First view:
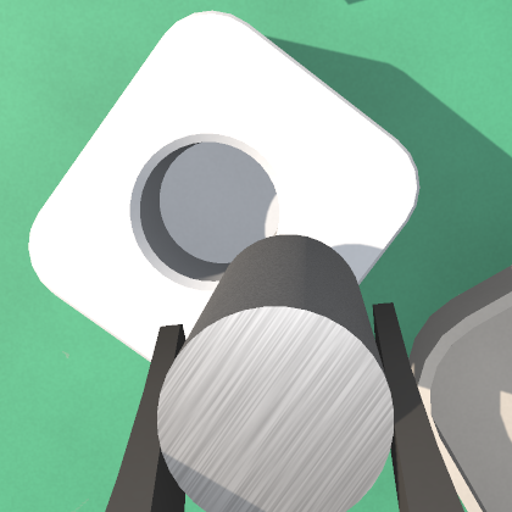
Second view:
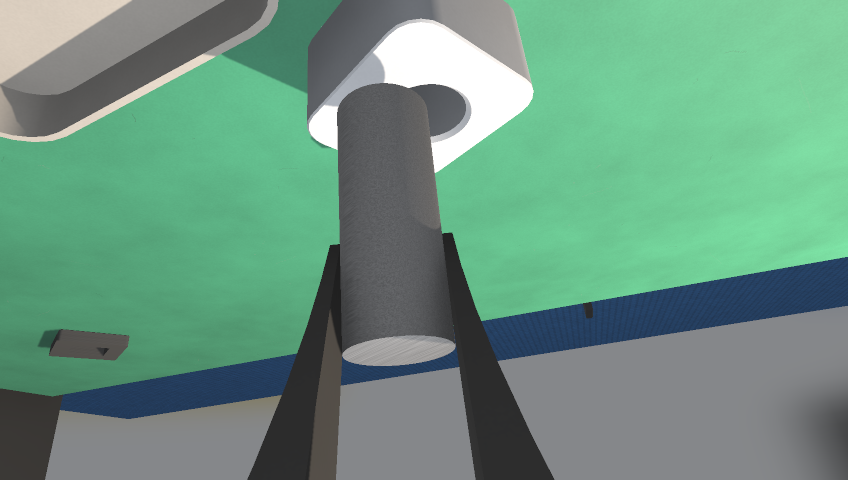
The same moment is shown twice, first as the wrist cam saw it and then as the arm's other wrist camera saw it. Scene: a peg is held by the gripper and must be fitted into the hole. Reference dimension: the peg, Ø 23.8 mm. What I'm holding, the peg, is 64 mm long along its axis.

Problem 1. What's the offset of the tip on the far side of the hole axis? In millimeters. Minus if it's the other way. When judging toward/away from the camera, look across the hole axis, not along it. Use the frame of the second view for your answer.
-15.5
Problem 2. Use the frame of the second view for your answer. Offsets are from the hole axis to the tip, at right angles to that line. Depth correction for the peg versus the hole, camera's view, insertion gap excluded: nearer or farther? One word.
farther
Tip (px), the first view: (289,306)
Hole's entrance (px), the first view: (209,213)
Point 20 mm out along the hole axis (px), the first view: (195,225)
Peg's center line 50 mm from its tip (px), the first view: (280,387)
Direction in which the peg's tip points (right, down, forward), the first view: [-0.03, -0.19, 0.98]
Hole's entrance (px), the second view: (427,116)
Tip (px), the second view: (382,115)
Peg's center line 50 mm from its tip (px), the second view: (395,292)
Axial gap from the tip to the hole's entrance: 11.2 mm
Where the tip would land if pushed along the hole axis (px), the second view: (380,83)
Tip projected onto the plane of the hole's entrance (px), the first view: (290,295)
